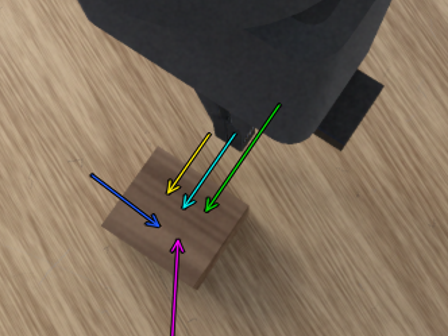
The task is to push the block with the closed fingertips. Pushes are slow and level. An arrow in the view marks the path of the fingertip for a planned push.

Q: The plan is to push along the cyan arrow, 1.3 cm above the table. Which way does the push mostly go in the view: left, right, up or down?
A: down

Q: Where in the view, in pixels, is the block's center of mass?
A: (178, 220)

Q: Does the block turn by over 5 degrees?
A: No.
